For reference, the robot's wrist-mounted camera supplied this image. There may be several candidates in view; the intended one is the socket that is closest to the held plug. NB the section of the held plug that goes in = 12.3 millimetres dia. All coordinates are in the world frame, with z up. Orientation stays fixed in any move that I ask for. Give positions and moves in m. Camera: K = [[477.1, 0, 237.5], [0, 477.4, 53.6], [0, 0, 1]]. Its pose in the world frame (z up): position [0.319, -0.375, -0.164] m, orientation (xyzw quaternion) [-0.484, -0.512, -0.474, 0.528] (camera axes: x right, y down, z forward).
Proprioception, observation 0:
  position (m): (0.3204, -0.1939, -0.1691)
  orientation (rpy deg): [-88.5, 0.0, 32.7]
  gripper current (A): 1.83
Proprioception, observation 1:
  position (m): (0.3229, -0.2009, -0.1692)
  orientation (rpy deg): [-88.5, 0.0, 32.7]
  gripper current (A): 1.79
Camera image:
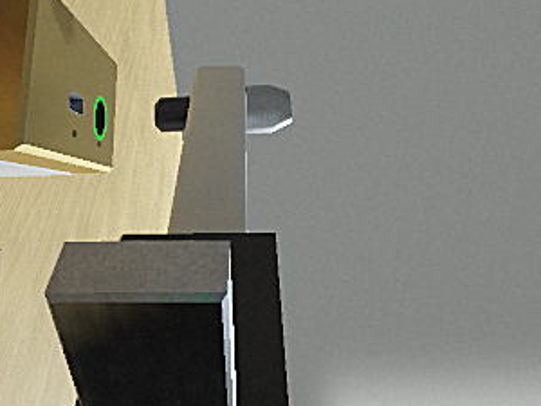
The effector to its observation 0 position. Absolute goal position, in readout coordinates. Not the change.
(0.3204, -0.1939, -0.1691)

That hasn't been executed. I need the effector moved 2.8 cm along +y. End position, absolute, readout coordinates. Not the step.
(0.3229, -0.1729, -0.1692)
